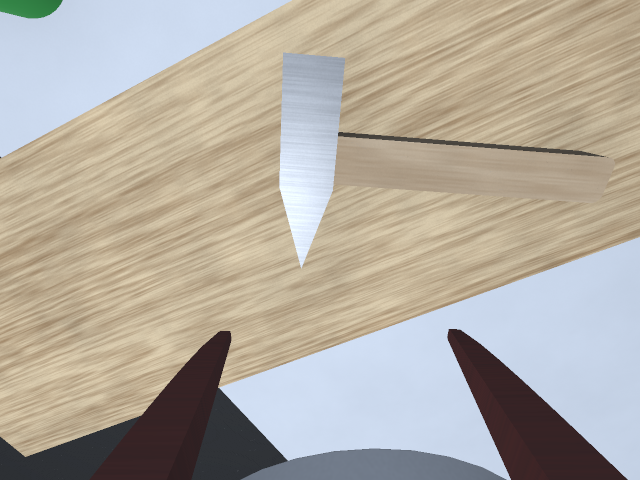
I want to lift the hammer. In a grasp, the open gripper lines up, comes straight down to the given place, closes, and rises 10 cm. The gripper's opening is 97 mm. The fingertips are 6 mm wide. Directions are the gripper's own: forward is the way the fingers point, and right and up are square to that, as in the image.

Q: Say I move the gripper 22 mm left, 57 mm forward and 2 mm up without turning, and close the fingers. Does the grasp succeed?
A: No

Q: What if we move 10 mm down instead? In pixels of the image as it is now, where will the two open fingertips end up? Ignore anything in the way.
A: [233, 353] and [444, 351]
